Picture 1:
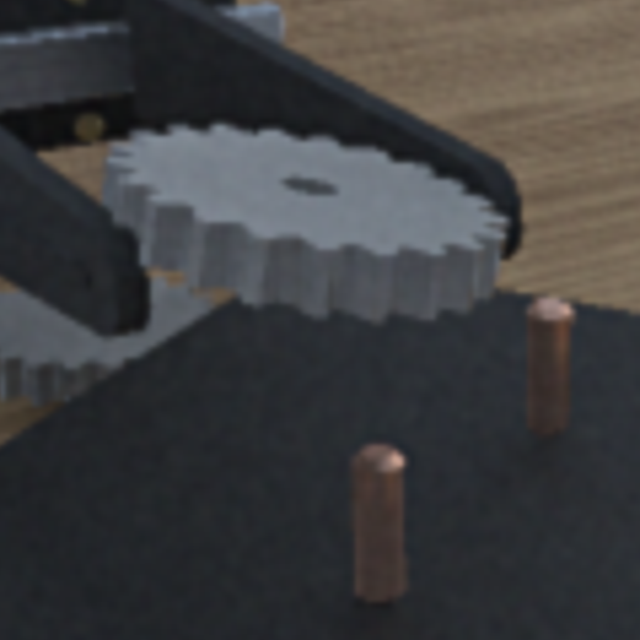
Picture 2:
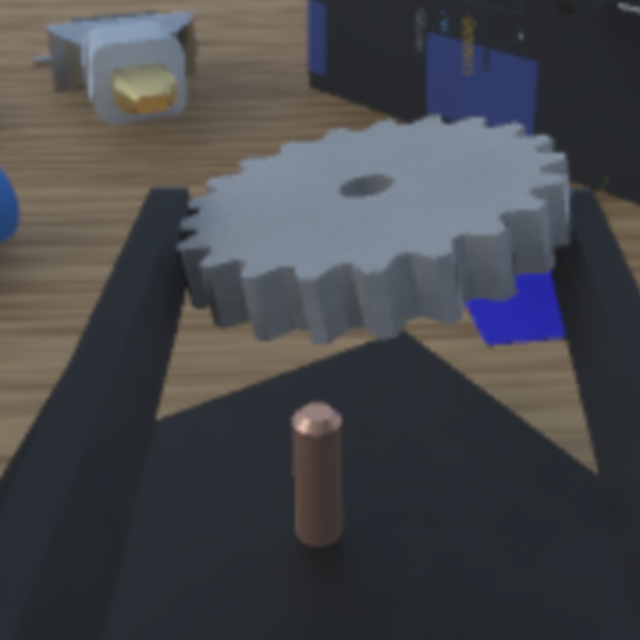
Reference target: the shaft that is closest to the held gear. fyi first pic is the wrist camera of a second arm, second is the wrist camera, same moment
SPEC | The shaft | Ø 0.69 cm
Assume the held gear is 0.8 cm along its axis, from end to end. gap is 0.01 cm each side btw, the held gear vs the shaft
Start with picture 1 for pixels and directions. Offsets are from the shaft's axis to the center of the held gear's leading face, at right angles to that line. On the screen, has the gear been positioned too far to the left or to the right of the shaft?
It has been positioned too far to the left.
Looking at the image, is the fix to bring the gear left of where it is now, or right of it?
The fix is to bring it right.
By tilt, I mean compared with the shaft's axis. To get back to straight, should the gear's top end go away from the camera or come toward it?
Toward
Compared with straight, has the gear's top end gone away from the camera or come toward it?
Away
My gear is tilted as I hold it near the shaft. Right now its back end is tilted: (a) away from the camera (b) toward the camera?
a
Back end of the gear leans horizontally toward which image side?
Right
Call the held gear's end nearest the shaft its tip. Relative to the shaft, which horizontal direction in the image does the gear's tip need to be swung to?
Right
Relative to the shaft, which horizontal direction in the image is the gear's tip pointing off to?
Left
